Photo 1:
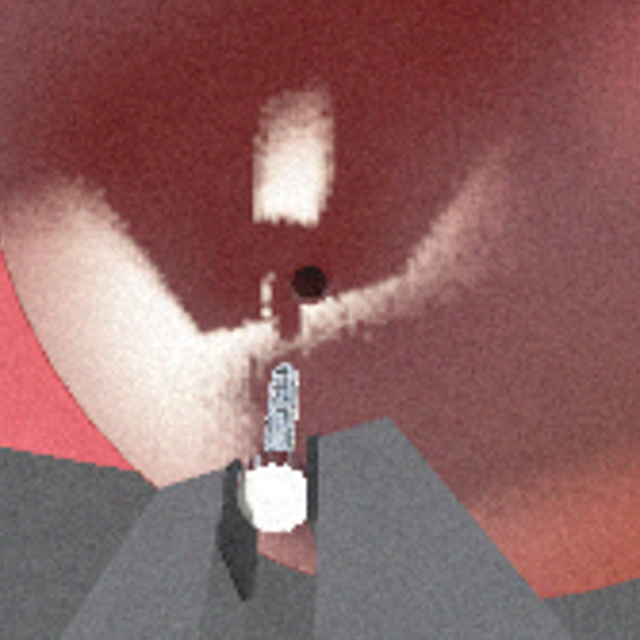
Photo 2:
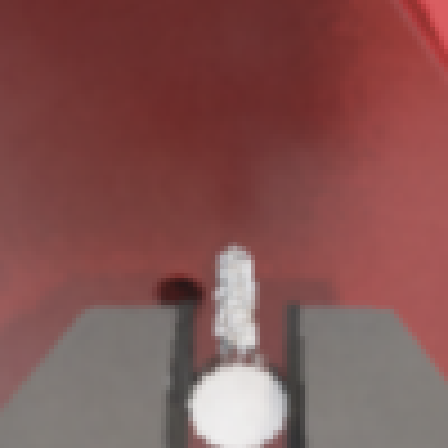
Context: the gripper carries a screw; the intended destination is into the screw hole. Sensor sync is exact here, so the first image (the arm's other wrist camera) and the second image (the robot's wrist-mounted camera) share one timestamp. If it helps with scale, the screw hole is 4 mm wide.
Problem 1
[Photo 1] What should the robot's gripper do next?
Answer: Swing the screw's rear end 2 degrees to the right, pivoting on its tip. Shift the screw 2.9 mm to the right and 8.0 mm toward the viewer. Then slide it straight in.
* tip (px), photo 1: (285, 375)
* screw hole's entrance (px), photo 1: (309, 284)
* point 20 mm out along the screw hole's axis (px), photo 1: (313, 356)
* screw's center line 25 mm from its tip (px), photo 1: (275, 486)
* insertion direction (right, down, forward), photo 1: [-0.01, -0.30, 0.95]
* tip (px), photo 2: (234, 263)
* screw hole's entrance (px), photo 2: (179, 299)
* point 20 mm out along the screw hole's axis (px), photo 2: (167, 397)
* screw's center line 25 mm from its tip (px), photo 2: (238, 394)
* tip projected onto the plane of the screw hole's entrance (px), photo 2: (235, 233)
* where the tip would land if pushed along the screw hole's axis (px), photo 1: (285, 350)

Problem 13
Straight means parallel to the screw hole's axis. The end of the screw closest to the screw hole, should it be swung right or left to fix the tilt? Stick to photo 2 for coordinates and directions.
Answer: It should be swung right.

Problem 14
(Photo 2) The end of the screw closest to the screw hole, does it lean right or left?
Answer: It leans left.

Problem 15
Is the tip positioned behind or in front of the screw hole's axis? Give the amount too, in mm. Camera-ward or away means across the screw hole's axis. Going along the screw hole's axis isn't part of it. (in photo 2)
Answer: in front, 7.1 mm

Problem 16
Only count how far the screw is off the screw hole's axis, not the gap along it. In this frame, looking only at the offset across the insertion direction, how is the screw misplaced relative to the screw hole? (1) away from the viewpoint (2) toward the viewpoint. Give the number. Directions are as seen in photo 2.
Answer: 2
